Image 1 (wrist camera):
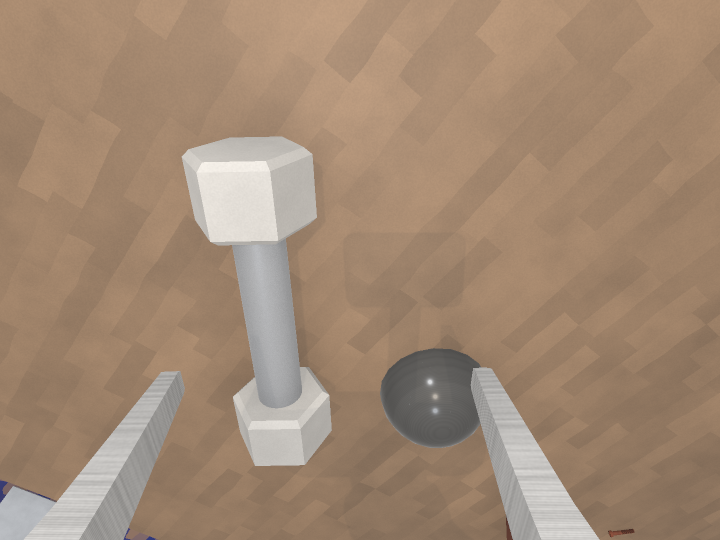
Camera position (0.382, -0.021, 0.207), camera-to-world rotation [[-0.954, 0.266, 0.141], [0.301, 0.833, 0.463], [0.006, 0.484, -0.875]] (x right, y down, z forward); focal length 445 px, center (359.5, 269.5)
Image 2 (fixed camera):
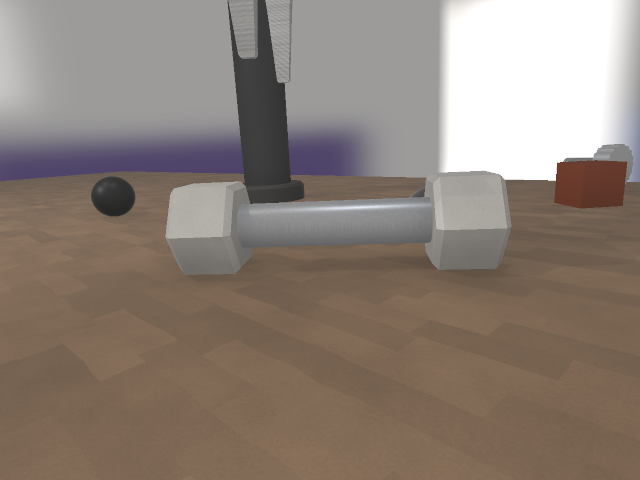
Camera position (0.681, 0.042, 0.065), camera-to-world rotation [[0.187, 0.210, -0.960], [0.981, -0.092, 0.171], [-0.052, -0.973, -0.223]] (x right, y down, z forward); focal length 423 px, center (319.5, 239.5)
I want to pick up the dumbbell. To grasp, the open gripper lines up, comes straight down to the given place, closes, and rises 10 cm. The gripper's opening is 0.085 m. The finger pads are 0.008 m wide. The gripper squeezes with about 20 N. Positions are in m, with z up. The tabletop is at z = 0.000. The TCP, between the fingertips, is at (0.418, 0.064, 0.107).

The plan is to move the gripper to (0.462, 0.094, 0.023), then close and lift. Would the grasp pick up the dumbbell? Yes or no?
Yes

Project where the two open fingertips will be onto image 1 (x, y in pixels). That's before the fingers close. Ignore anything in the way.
(190, 325) and (358, 323)

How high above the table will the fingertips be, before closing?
0.023 m

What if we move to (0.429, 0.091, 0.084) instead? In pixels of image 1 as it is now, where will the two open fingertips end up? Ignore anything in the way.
(213, 393) and (442, 391)

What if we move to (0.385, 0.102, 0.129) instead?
(329, 502) and (631, 499)
